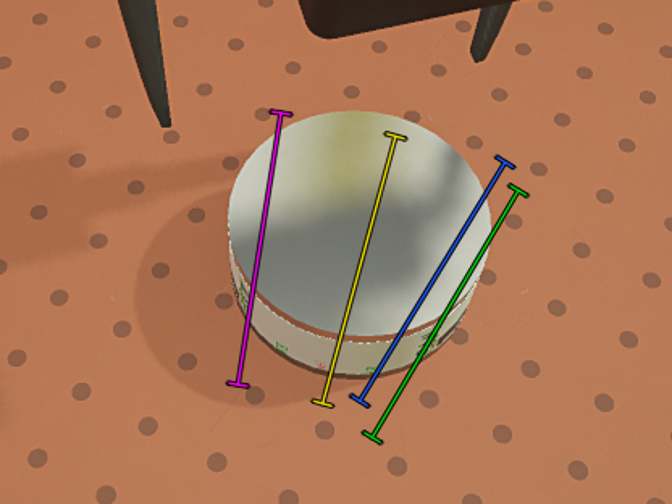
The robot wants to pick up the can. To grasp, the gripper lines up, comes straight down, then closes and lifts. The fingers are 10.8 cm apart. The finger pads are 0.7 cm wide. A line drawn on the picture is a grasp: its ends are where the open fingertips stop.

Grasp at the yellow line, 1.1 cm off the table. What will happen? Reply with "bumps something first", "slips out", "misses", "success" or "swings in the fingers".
success
